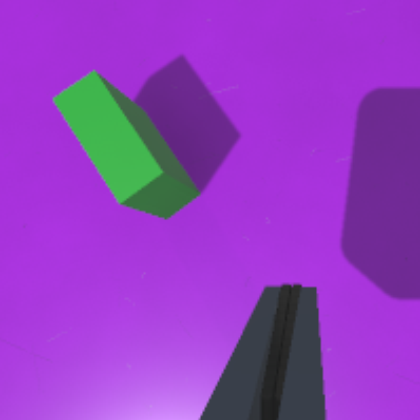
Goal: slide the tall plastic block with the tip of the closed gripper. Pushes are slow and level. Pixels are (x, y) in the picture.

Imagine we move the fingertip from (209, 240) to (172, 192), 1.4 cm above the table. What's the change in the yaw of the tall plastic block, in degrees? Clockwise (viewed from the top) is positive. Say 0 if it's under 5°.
0
